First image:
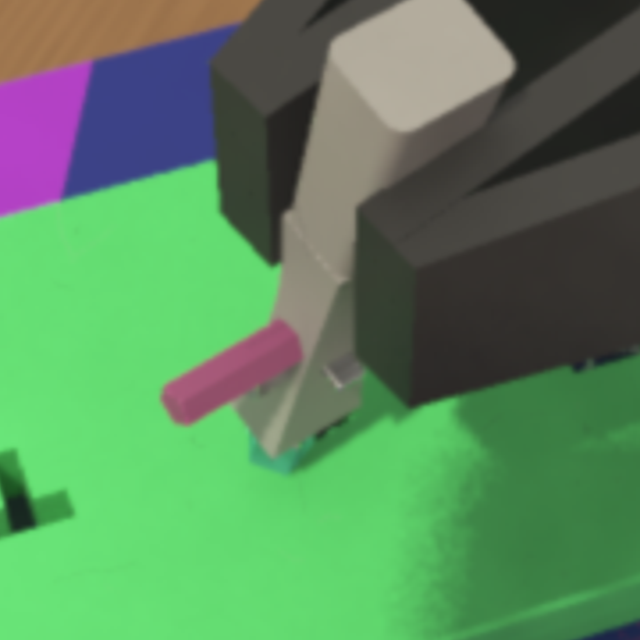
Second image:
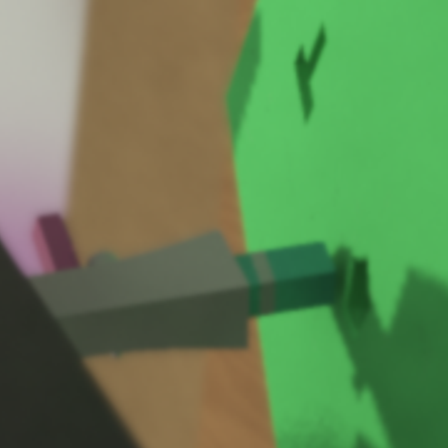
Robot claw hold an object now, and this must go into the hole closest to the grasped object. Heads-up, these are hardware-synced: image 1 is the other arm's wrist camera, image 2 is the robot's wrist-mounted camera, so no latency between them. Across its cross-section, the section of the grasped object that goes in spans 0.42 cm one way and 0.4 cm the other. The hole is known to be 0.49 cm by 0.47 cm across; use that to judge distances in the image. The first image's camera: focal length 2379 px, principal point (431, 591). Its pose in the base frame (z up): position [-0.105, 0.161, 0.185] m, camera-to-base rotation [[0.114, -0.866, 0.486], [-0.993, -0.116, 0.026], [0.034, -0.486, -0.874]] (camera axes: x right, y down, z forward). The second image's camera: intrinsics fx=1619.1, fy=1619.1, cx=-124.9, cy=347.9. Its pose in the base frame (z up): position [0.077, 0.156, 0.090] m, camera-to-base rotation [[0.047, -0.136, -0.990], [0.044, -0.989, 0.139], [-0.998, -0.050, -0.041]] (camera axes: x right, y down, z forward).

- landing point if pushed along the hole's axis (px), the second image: (335, 273)
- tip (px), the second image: (326, 272)
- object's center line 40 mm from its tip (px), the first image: (415, 77)
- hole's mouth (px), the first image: (316, 402)
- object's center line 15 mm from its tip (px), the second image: (99, 309)
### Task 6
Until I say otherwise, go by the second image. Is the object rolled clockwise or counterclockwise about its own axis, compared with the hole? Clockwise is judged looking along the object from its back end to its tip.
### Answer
counterclockwise
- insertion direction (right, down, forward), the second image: [1.00, 0.05, 0.04]
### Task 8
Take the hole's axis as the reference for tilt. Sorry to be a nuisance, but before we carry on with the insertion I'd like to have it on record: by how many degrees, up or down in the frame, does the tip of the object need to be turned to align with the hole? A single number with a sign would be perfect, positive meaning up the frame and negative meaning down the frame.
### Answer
-12°
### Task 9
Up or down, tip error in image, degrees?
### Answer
Up 12°
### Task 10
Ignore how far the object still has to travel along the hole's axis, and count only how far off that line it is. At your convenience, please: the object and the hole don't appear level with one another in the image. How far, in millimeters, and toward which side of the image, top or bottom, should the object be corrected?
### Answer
Toward the bottom, 1.2 mm
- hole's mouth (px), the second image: (356, 293)
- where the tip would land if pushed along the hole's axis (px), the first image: (275, 451)
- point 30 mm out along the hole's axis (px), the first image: (312, 91)
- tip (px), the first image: (275, 446)
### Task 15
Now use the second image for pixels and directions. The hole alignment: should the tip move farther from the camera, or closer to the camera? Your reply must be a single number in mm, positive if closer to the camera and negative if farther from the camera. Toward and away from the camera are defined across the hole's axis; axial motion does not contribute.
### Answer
4.4
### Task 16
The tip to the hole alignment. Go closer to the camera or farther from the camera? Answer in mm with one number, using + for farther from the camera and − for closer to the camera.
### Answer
-4.4
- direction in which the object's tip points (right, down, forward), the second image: [0.99, -0.16, 0.00]
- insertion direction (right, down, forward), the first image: [-0.03, 0.49, 0.87]
